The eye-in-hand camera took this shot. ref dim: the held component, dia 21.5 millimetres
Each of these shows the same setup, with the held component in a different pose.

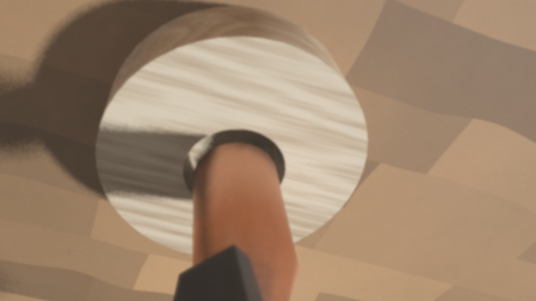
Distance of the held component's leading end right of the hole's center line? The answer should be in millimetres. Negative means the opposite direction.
0.0
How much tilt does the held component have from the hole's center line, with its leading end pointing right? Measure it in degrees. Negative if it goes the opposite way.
0
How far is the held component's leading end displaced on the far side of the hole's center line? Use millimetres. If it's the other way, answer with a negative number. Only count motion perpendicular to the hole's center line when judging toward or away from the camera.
0.0
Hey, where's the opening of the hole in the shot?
(234, 172)
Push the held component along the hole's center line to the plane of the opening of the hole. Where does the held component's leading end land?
(234, 172)
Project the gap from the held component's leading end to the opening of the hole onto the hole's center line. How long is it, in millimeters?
1.6 mm

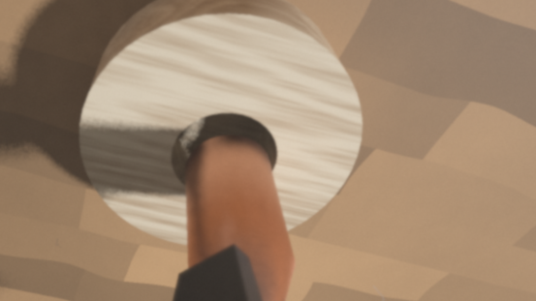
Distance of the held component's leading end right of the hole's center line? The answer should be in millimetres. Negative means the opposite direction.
+0.5
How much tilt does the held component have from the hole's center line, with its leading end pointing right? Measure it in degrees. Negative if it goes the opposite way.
-1
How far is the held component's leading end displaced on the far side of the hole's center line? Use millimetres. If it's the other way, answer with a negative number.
+2.7
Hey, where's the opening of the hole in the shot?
(224, 158)
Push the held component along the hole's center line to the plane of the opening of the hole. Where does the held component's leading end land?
(227, 167)
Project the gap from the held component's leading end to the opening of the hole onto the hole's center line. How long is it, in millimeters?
0.6 mm

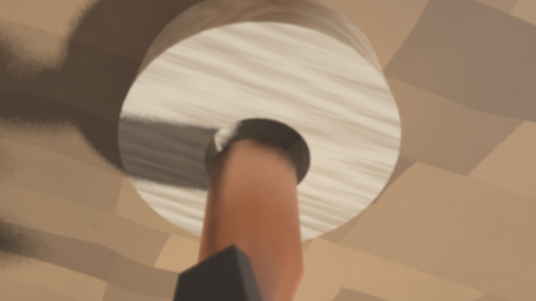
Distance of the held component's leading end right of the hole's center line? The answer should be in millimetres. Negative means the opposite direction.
-1.0
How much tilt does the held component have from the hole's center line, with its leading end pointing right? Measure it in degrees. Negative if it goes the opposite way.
0
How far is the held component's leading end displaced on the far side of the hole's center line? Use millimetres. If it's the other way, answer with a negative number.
+2.1
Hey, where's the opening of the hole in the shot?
(256, 162)
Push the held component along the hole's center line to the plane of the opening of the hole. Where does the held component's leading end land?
(252, 168)
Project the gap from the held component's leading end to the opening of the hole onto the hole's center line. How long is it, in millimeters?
1.5 mm

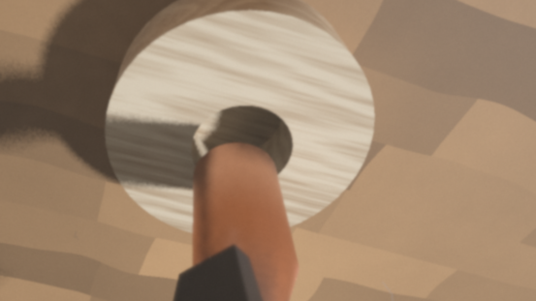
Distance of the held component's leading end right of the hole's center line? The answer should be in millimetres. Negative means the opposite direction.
-2.7
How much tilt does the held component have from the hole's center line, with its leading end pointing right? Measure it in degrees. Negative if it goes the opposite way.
0
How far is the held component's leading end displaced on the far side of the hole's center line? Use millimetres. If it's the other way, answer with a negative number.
+3.5
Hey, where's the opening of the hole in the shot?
(241, 150)
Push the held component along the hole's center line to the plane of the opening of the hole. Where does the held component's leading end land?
(232, 162)
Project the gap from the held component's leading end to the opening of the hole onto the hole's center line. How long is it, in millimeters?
6.3 mm

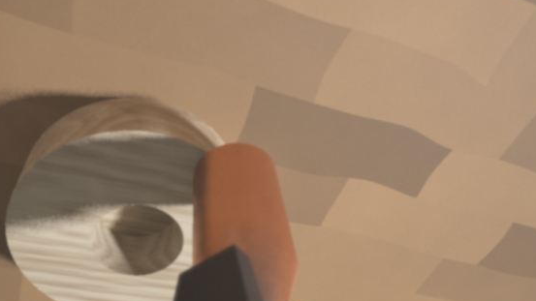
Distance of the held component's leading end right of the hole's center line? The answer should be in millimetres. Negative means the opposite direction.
+28.6
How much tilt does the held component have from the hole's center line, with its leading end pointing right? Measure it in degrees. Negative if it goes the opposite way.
+6
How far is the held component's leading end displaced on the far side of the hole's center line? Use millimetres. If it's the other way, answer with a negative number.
-20.1
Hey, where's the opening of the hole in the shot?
(137, 242)
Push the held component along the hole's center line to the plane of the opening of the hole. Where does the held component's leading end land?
(232, 171)
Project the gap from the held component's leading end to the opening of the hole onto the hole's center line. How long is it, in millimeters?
2.5 mm

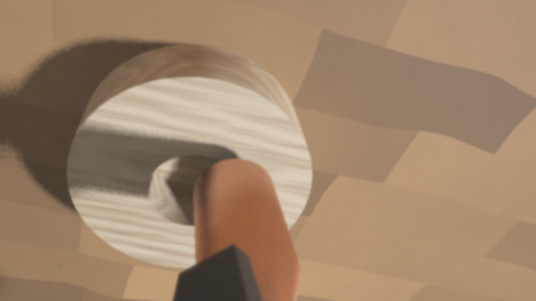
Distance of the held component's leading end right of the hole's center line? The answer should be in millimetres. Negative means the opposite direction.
+11.0
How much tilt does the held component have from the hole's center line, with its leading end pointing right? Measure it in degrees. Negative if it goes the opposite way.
-2
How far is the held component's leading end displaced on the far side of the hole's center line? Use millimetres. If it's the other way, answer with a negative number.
-5.3
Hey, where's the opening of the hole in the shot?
(193, 193)
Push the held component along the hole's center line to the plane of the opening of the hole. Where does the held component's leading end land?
(231, 176)
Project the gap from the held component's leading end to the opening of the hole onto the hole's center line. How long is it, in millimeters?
7.1 mm

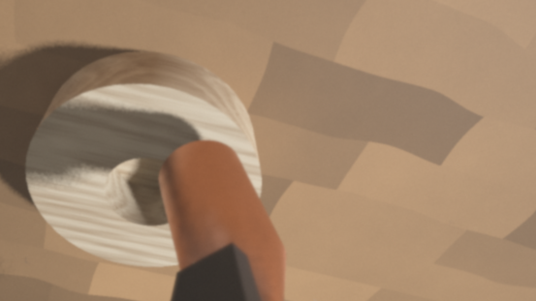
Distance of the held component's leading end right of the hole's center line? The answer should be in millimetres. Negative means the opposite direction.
+13.6
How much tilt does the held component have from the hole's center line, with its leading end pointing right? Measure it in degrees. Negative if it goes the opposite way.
-12
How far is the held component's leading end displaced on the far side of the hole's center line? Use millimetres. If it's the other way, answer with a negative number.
-17.5
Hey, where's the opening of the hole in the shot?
(149, 194)
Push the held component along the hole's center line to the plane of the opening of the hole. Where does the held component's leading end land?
(199, 149)
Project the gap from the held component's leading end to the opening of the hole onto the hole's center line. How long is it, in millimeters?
11.1 mm
